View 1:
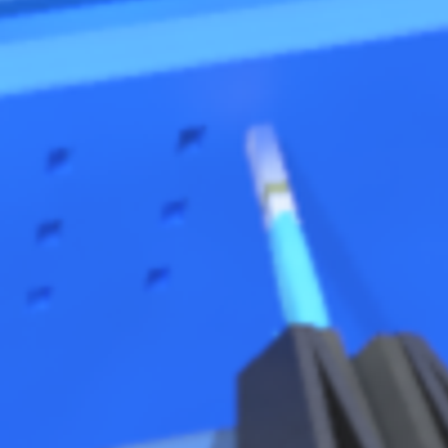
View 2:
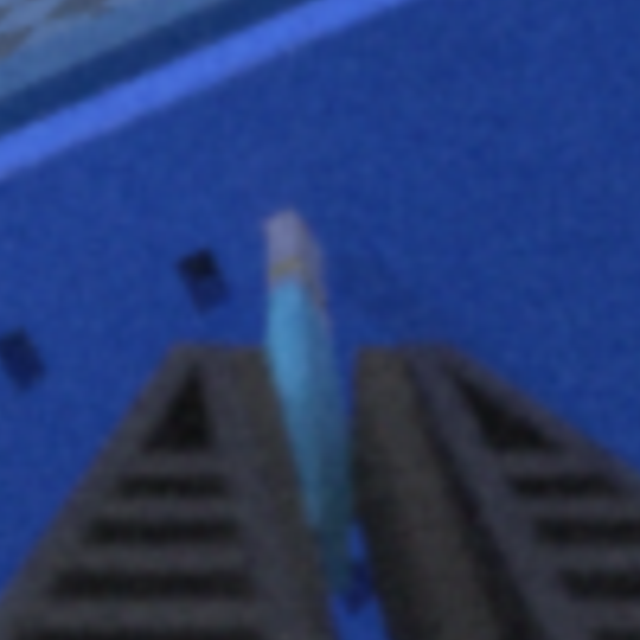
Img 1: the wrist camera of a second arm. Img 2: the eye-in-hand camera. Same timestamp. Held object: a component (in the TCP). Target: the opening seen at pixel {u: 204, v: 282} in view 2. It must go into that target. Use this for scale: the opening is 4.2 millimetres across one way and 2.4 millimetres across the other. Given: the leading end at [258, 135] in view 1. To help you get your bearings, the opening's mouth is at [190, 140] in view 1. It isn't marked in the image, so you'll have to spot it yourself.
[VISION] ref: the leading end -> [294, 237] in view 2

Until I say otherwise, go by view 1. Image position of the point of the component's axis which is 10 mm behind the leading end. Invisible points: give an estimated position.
[283, 228]

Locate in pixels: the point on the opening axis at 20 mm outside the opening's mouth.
[258, 330]

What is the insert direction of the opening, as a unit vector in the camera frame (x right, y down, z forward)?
[-0.20, -0.72, 0.66]

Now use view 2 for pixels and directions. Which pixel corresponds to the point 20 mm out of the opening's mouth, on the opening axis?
[235, 440]

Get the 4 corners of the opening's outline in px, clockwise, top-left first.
[173, 261], [209, 246], [236, 302], [200, 317]

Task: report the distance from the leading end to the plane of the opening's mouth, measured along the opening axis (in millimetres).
1

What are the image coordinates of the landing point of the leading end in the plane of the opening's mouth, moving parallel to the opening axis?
[292, 230]

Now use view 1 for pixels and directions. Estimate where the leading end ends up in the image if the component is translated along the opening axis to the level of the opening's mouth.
[255, 125]

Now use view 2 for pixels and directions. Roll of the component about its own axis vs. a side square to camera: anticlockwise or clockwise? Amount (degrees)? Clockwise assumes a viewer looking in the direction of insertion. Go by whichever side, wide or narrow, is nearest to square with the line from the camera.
Hard to tell from this view: somewhere between 18.0° anticlockwise and 46.0° anticlockwise. I'd look again from closer, or from another side.

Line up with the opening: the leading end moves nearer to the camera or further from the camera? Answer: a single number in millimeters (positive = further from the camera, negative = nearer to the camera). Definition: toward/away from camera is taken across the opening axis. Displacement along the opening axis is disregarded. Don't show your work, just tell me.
2

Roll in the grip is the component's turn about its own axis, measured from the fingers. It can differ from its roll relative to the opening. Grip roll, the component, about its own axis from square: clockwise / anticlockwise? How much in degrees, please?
Unclear from this view: somewhere between 17.0° anticlockwise and 45.0° anticlockwise. I'd look again from closer, or from another side.

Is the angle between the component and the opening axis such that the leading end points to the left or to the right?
right

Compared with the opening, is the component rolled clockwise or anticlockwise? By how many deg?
Hard to tell from this view: somewhere between 1.0° clockwise and 27.0° anticlockwise. I'd look again from closer, or from another side.

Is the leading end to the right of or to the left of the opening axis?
right

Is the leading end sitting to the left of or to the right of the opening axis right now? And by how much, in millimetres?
6 mm right
